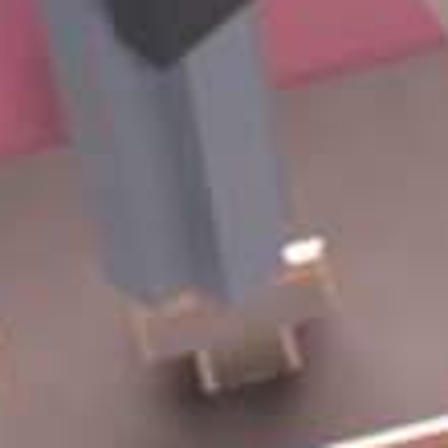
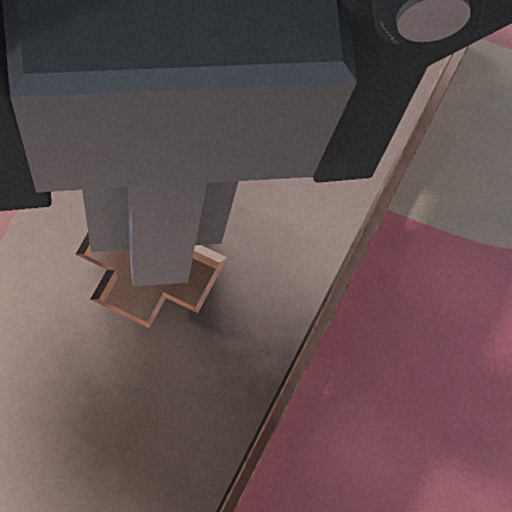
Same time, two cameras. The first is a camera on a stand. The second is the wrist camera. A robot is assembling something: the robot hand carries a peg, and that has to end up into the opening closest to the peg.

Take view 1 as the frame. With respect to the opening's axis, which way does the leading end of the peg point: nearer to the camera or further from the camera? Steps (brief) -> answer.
If it were straight, the peg would be seen about 41° from end-on
It's seen about 49° from end-on
Its back end leans 49 - 41 = 8° further from the camera, so its leading end points nearer to the camera
Final answer: Nearer

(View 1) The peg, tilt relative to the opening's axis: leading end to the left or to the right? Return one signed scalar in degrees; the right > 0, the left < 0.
-5

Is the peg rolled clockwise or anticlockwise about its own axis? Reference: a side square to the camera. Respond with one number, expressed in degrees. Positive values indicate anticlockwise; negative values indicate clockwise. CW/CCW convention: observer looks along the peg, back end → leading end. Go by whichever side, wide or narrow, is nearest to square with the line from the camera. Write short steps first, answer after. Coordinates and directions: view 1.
Across its leading end, its midline runs from (134, 298) to (263, 206)
Square to the camera, that would run from (112, 267) to (285, 237)
So it's rolled about 35° anticlockwise
Final answer: 35

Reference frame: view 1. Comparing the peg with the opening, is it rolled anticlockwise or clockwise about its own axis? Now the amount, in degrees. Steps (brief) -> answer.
Across its leading end, its midline runs from (134, 298) to (263, 206)
Matched to the opening, that would run from (113, 269) to (285, 234)
So it's rolled about 33° anticlockwise
Final answer: Anticlockwise, 33 degrees
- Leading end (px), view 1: (199, 252)
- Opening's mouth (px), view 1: (233, 301)
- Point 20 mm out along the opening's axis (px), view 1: (187, 147)
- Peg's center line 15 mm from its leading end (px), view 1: (171, 111)
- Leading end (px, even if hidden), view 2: (154, 222)
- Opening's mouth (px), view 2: (151, 256)
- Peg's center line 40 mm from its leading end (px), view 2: (162, 74)
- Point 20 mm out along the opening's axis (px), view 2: (138, 182)
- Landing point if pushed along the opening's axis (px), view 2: (158, 246)
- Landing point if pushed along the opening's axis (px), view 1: (215, 305)

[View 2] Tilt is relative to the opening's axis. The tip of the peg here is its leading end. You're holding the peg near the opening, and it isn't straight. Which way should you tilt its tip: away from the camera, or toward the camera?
toward
